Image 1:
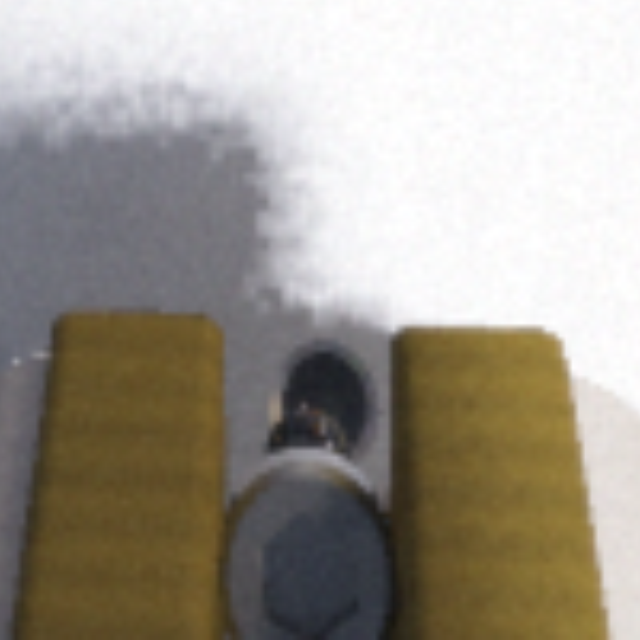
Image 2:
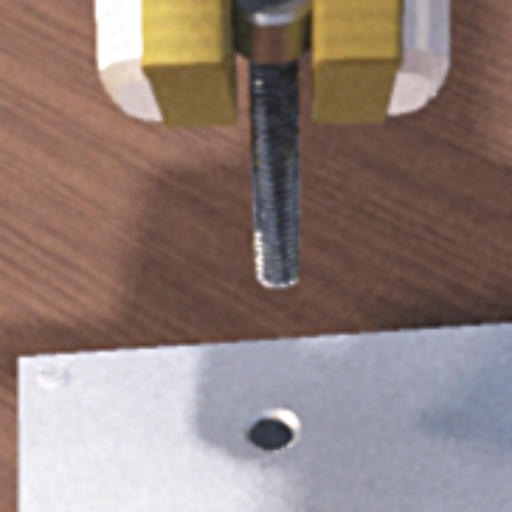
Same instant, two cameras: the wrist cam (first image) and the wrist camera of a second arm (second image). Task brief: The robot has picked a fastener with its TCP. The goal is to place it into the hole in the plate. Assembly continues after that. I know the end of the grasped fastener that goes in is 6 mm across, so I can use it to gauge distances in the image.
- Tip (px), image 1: (307, 460)
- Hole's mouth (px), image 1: (324, 406)
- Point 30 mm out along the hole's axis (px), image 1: (313, 468)
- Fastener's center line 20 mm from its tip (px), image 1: (307, 516)
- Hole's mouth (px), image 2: (271, 429)
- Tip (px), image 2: (277, 274)
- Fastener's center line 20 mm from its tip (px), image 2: (274, 135)
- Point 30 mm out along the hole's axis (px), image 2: (274, 266)
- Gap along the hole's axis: 29.1 mm
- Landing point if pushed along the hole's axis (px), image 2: (274, 431)
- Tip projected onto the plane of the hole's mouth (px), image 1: (319, 401)
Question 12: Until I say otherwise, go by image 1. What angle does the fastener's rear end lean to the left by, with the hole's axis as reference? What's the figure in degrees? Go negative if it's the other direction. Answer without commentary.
-2.0
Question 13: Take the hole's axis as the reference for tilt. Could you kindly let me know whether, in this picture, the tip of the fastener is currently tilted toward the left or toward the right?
The tip is tilted toward the left.
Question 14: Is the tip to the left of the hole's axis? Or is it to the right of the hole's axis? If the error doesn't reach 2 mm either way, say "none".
none
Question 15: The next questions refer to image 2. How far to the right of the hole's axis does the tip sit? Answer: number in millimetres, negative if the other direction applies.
0.4
